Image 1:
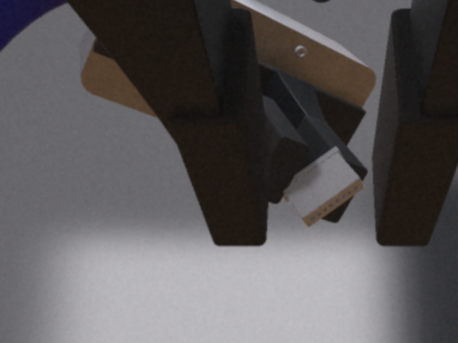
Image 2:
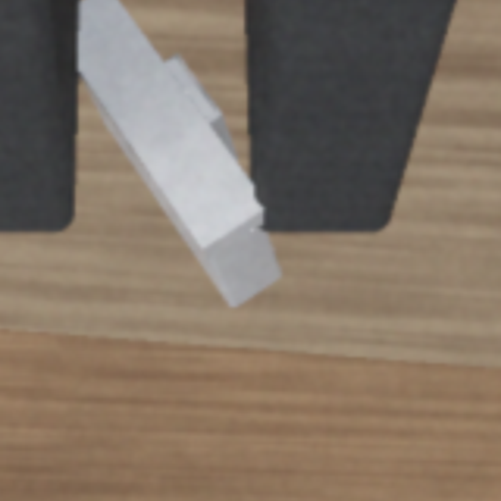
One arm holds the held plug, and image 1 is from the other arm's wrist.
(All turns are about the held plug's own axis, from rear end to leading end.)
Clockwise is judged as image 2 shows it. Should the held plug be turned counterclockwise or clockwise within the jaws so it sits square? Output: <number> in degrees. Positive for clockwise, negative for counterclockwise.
32

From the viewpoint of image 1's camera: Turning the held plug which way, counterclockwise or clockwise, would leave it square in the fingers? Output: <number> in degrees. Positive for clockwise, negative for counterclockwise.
-32

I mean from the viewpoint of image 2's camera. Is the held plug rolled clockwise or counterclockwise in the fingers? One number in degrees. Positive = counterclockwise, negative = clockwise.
32
